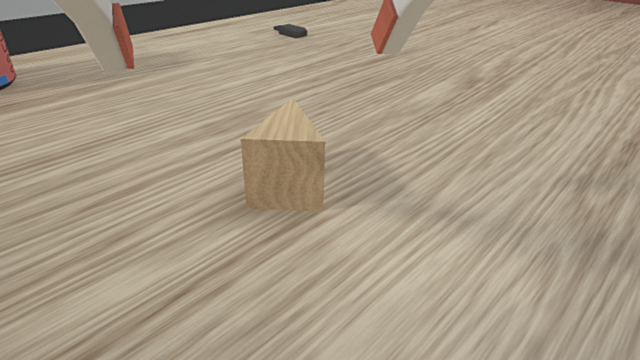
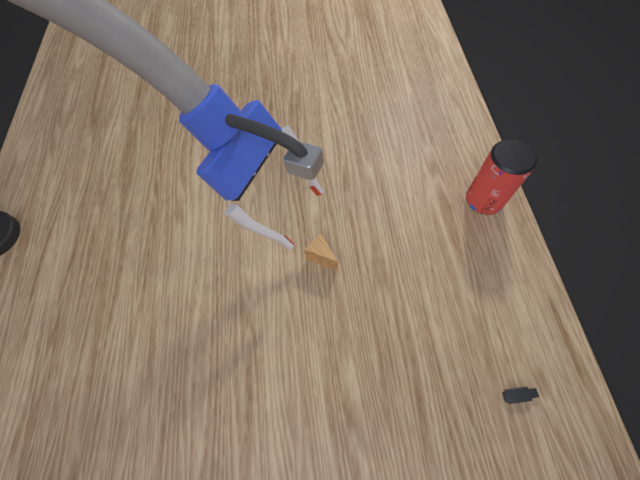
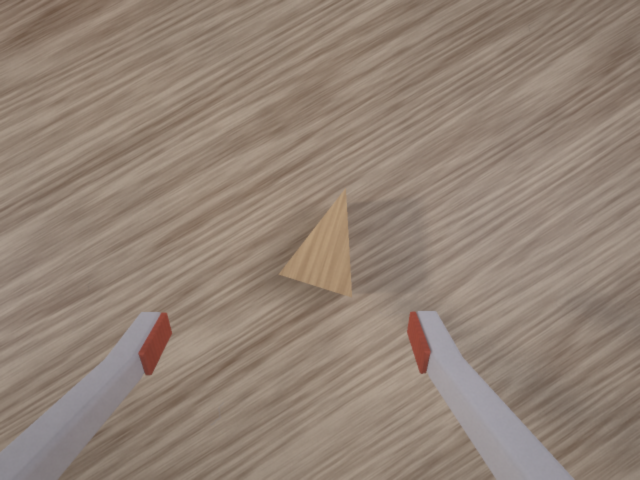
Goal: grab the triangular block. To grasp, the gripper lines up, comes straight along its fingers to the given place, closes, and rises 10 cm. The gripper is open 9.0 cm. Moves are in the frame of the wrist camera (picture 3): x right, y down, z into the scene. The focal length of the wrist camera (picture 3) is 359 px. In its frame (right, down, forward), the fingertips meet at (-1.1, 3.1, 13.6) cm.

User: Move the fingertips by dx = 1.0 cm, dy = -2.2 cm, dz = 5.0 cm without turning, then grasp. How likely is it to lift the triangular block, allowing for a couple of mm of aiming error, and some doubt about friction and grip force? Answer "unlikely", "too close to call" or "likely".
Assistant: too close to call

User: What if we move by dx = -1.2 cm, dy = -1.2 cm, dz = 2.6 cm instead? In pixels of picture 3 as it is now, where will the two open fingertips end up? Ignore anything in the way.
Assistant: (168, 282) and (367, 281)

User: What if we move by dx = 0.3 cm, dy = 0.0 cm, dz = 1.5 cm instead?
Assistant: (191, 314) and (405, 313)
